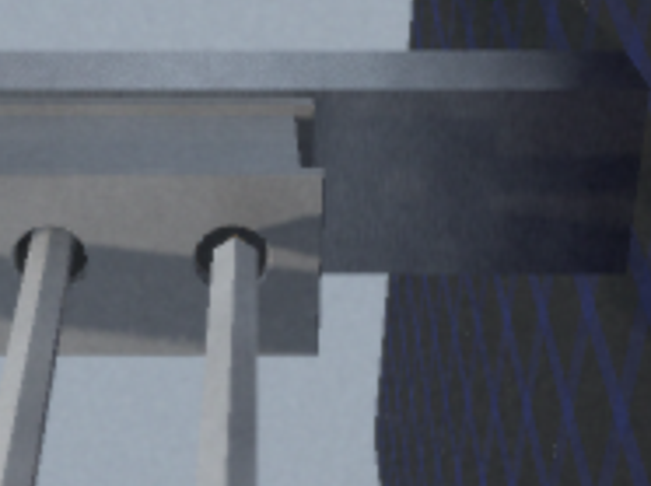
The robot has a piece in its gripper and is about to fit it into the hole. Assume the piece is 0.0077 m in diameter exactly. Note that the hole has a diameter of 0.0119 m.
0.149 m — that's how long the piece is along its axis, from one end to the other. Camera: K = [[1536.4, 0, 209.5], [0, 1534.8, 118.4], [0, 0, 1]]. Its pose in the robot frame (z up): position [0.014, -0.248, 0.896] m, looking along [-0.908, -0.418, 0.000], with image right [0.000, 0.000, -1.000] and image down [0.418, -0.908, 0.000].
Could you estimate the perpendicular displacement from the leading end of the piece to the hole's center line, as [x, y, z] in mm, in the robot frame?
[0.0, -4.3, 0.5]
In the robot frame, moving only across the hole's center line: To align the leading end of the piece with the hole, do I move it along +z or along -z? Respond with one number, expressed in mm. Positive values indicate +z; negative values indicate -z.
0.5
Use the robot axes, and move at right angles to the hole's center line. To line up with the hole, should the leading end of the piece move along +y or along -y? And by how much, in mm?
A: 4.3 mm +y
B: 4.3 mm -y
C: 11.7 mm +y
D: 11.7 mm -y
B
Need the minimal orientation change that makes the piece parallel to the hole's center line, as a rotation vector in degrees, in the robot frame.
[0, 2, -9]
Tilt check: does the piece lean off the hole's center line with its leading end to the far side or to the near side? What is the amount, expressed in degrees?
far side, 9°
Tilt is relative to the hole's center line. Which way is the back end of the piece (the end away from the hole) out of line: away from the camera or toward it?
Toward it
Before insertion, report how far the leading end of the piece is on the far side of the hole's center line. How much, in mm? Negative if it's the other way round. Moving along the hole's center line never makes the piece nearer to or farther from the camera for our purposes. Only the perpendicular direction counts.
-4.2
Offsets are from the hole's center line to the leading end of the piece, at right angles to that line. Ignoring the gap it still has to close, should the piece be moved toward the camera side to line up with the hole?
No
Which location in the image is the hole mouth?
(232,259)
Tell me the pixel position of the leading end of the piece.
(235,237)
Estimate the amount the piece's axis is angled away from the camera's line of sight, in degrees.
20°
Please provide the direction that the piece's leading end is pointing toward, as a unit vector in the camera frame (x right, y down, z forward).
[0.03, -0.27, 0.96]
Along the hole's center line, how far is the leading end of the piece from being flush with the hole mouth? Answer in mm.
0.2 mm
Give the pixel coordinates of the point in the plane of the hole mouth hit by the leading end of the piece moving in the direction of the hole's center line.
(235,236)
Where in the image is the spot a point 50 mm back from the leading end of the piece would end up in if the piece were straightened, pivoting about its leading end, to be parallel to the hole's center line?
(241,421)
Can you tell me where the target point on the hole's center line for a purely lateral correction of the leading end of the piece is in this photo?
(232,260)
